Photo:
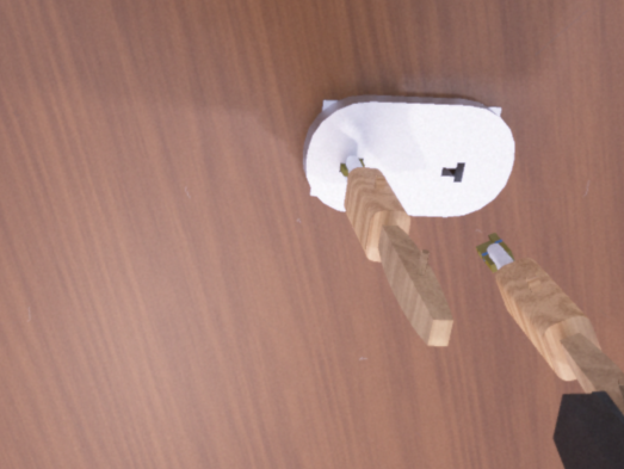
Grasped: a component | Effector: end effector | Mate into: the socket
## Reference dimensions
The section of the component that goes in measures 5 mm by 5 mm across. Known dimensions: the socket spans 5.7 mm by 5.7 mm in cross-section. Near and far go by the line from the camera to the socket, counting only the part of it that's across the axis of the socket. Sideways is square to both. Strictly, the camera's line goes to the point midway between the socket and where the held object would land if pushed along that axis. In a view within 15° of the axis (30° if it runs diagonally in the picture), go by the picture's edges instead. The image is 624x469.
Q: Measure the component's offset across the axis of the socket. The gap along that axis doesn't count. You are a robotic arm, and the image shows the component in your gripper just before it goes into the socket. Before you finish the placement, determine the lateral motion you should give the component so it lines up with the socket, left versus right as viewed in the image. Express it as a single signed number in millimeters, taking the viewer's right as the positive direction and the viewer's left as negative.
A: +3.9 mm
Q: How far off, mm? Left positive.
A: 3.9 mm
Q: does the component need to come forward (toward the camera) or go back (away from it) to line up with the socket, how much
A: forward, 0.7 mm
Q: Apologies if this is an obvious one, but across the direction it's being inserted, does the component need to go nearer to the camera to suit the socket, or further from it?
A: nearer
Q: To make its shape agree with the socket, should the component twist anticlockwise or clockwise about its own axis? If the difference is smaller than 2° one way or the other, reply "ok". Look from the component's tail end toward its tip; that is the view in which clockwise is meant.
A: Clockwise
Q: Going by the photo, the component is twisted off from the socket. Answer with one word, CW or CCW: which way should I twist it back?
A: CW
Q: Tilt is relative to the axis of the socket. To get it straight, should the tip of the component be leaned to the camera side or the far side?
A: Lean it 3° to the camera side.
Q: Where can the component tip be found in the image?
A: [487, 245]
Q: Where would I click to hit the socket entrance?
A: [452, 172]
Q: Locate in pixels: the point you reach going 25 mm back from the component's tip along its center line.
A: [540, 308]
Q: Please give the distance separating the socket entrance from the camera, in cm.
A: 22.4 cm
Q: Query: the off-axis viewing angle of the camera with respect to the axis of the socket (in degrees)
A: 34
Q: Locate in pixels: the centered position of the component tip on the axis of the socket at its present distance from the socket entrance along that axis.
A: [501, 233]
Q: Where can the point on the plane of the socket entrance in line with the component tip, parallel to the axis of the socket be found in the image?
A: [440, 182]
